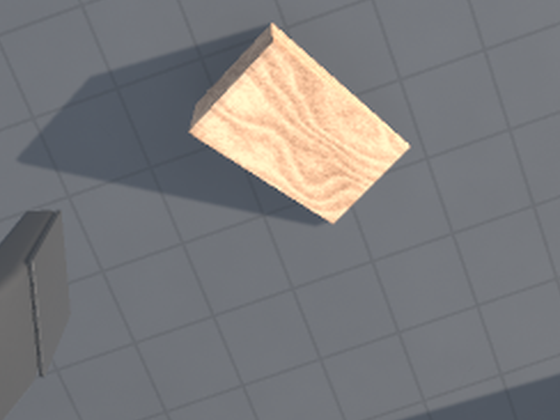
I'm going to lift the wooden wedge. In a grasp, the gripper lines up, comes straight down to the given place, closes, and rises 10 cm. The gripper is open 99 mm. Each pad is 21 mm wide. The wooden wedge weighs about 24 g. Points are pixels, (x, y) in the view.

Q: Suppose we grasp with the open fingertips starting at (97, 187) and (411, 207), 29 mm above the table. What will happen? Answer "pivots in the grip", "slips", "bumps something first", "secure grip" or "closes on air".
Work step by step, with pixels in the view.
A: Way in: clear.
Between the pads: nothing. They close 7 mm short of it.
Answer: closes on air
